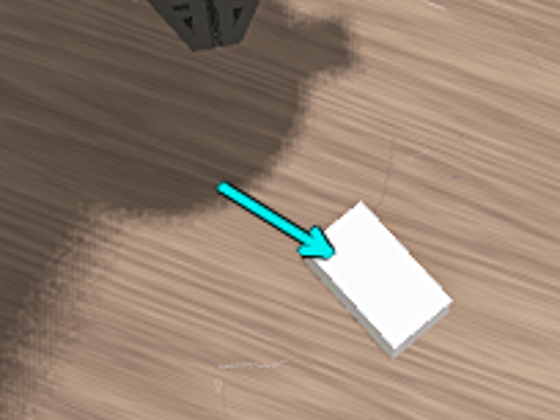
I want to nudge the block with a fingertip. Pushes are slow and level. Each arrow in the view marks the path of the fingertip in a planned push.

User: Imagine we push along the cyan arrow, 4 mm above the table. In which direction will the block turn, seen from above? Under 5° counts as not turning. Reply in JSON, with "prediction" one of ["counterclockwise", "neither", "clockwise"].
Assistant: {"prediction": "neither"}

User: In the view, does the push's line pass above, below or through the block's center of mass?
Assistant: Through it

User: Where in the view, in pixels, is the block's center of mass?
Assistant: [376, 280]

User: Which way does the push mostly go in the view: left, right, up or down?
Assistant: right

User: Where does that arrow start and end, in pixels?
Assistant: From [222, 187] to [327, 252]
